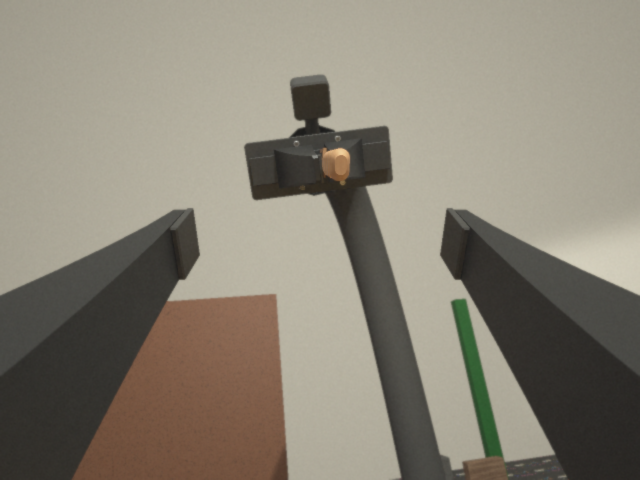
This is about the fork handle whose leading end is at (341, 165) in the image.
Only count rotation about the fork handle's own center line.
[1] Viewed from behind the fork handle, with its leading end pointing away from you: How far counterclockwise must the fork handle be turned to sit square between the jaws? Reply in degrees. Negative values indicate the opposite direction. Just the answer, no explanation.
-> -9

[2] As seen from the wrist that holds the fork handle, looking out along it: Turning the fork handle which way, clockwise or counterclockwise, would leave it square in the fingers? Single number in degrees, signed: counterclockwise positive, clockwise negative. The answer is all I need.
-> -9

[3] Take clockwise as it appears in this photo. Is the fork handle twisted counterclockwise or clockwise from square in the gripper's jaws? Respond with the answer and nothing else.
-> Clockwise
